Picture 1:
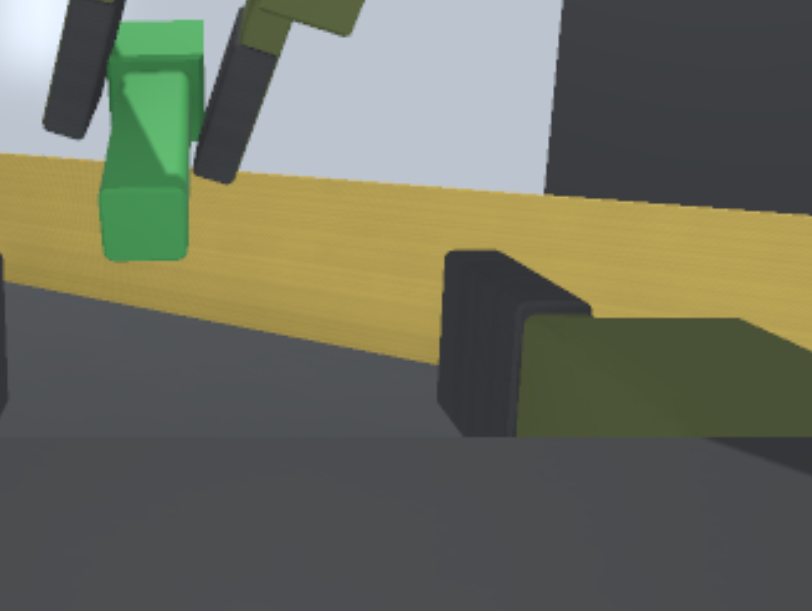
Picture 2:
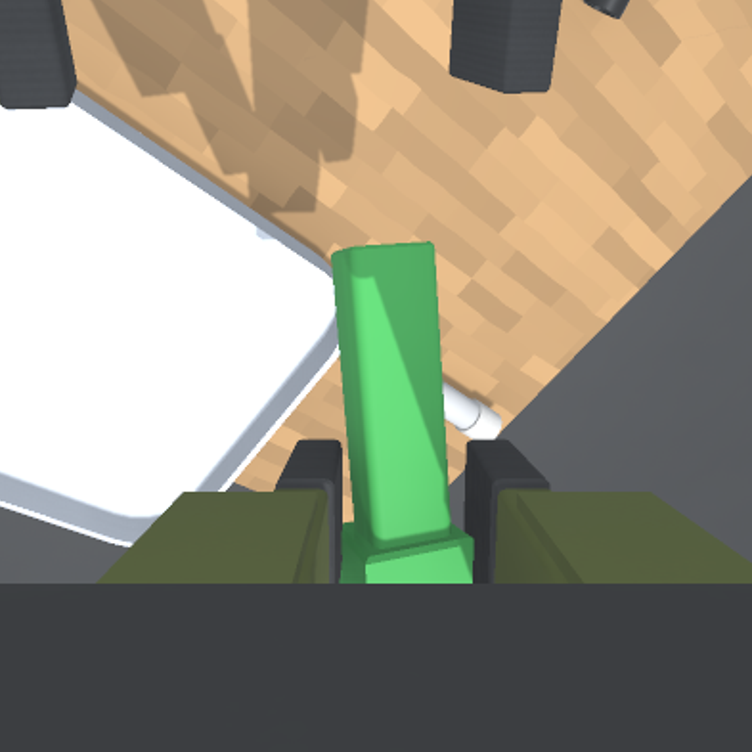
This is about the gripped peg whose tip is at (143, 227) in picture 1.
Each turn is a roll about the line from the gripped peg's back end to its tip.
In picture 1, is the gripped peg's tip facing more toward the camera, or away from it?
Toward

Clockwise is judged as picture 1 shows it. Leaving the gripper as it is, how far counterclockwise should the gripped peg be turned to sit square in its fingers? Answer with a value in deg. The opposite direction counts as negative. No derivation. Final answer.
-17.8

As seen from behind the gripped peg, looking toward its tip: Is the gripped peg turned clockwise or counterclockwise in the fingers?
Clockwise
